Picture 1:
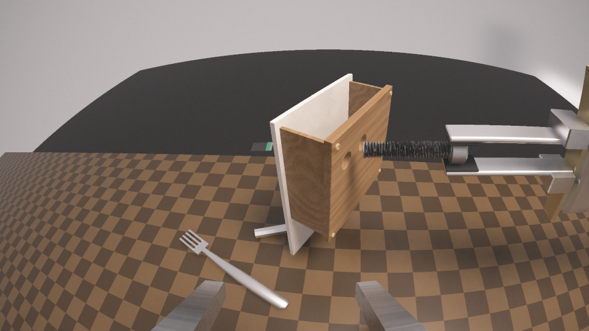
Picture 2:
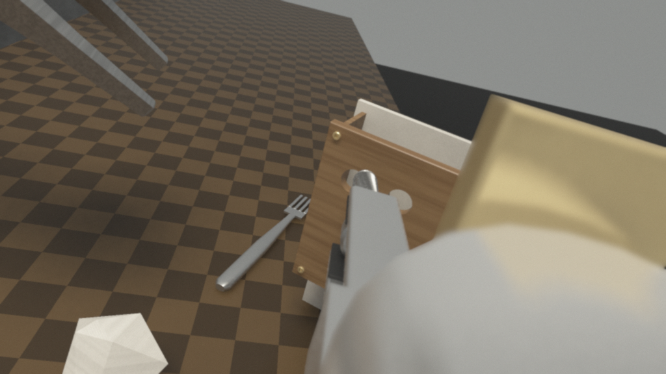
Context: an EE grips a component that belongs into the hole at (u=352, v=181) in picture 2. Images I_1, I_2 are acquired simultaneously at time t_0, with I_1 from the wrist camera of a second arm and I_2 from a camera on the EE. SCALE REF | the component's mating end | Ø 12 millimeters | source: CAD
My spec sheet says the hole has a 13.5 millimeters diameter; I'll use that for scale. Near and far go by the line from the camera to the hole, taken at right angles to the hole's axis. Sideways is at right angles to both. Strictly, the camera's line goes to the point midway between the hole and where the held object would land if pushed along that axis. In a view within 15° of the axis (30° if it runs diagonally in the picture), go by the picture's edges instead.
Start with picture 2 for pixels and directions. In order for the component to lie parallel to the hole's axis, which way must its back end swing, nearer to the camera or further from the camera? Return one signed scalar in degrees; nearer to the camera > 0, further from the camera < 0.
-18
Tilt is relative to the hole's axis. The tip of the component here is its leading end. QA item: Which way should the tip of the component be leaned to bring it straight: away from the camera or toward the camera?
The tip should be leaned 18° toward the camera.
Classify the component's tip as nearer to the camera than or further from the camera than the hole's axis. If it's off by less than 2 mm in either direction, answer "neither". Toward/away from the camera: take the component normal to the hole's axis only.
Nearer
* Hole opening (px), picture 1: (346, 160)
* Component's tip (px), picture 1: (363, 149)
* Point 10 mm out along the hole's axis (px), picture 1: (359, 165)
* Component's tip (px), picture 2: (364, 181)
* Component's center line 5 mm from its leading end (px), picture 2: (365, 184)
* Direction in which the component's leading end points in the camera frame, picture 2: [0.04, -0.31, 0.95]
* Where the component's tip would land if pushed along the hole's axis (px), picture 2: (370, 175)
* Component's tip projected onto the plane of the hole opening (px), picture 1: (352, 146)
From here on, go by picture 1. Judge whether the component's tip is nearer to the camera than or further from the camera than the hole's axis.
Further
